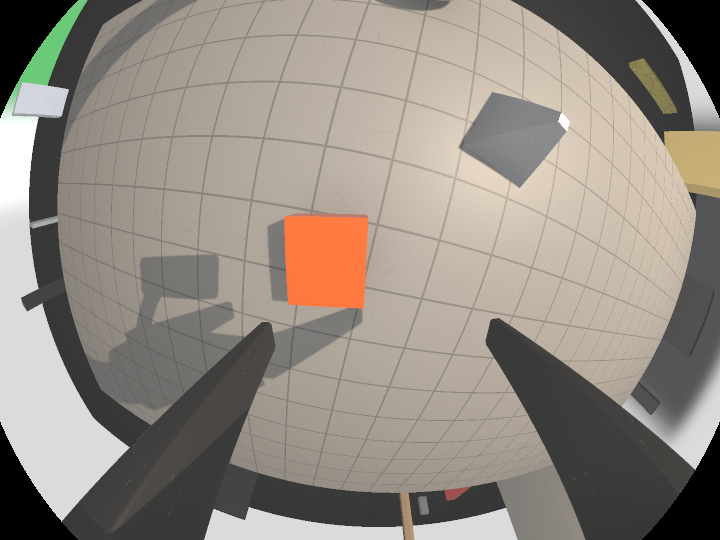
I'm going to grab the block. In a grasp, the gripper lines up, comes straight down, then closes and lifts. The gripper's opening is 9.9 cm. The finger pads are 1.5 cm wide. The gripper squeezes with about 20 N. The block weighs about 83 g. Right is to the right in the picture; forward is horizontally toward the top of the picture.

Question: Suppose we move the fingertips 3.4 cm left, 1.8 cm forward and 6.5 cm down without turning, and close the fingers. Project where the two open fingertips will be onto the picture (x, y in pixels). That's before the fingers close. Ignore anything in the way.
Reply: [256, 260] and [400, 259]

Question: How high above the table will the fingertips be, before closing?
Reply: 2.2 cm

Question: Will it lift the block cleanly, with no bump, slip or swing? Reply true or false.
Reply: true

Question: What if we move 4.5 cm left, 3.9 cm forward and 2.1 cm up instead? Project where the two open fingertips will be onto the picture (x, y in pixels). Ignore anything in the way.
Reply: [148, 264] and [411, 260]

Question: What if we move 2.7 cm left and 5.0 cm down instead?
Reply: [259, 291] and [413, 292]

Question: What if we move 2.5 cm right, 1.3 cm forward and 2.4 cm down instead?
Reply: [331, 289] and [508, 286]

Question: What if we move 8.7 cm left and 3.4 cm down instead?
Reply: [177, 297] and [312, 303]
